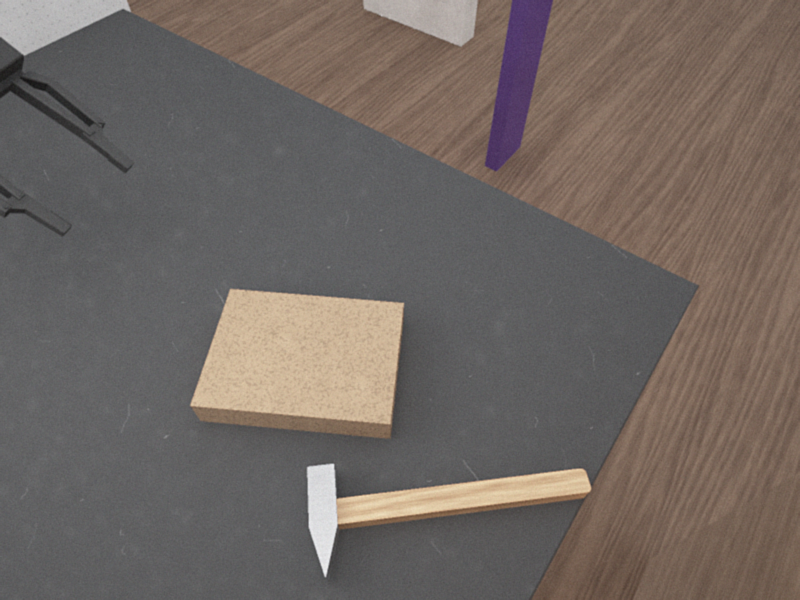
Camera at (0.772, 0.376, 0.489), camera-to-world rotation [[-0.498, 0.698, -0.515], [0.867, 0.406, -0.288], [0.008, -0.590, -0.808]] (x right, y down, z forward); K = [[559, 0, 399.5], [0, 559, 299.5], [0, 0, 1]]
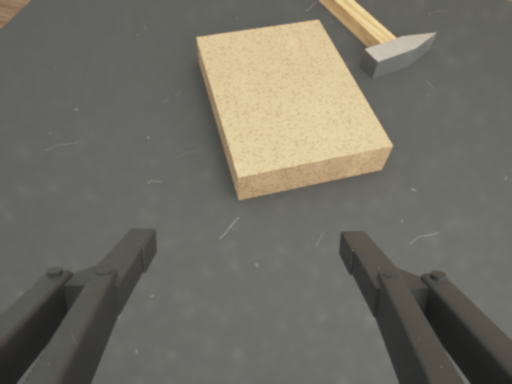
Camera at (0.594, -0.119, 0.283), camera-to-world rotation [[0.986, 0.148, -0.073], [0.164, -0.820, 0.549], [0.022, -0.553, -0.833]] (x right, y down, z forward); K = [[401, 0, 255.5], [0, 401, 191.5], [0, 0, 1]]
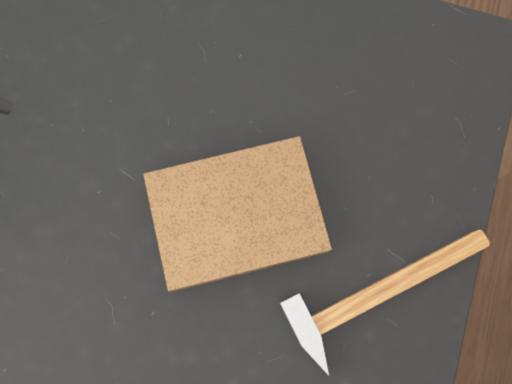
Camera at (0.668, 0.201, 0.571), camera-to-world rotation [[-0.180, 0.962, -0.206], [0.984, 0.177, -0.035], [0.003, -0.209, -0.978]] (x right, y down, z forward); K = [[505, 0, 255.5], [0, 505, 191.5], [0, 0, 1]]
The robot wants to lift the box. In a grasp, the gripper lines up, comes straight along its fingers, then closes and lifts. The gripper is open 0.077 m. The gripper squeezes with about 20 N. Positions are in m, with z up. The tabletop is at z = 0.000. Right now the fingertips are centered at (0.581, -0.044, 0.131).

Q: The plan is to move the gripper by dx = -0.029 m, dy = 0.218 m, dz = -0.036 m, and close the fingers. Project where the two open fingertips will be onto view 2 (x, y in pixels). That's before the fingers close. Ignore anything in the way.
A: (211, 12) and (308, 14)

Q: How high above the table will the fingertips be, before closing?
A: 0.096 m

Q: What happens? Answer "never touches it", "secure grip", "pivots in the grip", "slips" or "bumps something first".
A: never touches it

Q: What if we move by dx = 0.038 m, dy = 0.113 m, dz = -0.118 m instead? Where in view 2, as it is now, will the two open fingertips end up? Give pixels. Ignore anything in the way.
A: (270, 189) and (365, 190)

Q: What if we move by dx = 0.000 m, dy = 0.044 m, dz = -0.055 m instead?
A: (195, 216) and (325, 217)
